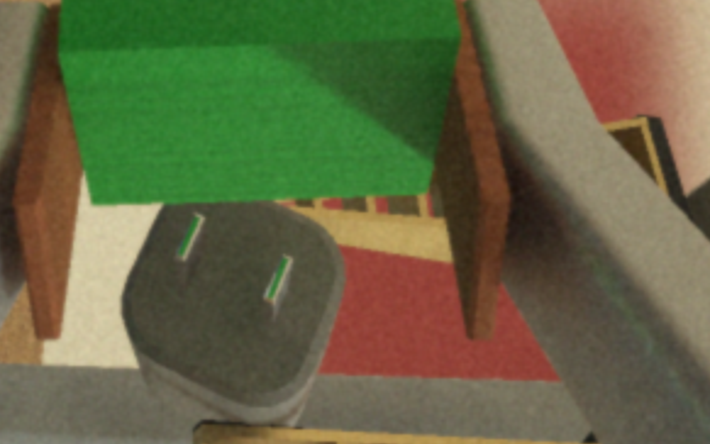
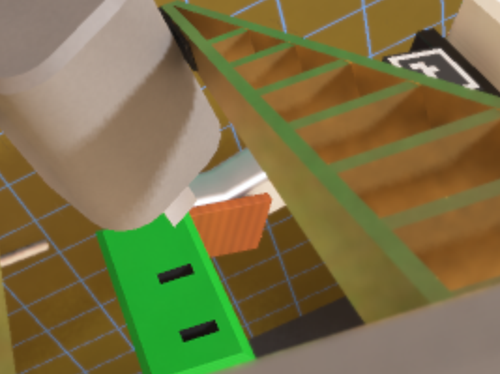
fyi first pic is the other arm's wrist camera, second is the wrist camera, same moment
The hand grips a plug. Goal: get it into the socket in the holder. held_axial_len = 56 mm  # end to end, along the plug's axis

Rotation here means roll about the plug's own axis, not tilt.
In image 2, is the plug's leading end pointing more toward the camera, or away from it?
Away

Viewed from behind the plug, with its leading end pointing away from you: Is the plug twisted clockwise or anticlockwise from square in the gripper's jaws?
Anticlockwise
